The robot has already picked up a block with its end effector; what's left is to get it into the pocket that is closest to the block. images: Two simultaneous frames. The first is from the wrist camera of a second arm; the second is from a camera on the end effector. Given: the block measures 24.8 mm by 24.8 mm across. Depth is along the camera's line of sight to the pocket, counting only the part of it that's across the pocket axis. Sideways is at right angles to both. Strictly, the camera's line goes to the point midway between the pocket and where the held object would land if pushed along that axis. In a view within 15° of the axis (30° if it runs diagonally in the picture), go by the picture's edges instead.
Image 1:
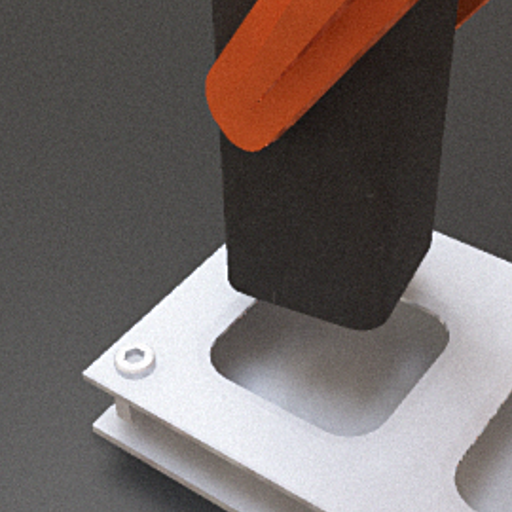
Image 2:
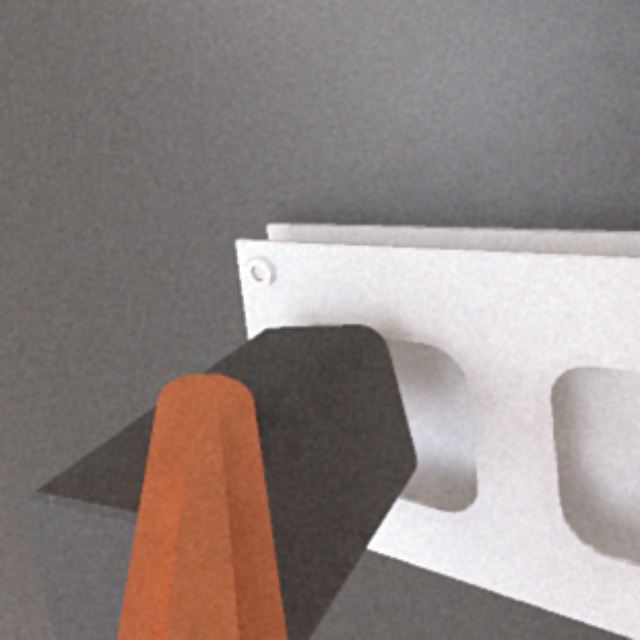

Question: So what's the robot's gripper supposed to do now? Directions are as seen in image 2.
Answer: Twist the block 9 deg clockwise, as seen from its back end. Shift the block 8.2 mm right and 2.5 mm to the far side. Then slide it straight in.
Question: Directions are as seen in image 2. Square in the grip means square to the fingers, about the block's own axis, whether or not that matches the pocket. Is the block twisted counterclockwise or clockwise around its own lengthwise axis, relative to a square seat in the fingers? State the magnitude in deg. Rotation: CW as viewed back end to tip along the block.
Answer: 19 deg counterclockwise
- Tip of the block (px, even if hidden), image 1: (330, 261)
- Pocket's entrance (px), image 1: (330, 339)
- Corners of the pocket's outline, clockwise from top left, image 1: (191, 357), (303, 248), (465, 321), (362, 447)
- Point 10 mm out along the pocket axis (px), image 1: (332, 290)
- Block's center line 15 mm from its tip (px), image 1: (333, 180)
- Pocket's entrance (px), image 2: (382, 420)
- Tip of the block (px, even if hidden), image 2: (333, 396)
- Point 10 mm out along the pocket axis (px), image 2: (359, 451)
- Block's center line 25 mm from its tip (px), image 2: (250, 482)
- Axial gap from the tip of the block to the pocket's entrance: 7.7 mm
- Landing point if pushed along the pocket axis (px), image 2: (352, 376)
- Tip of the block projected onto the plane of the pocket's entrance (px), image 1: (329, 299)
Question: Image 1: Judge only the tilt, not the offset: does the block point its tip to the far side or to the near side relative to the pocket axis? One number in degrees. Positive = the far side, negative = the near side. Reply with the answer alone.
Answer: -1
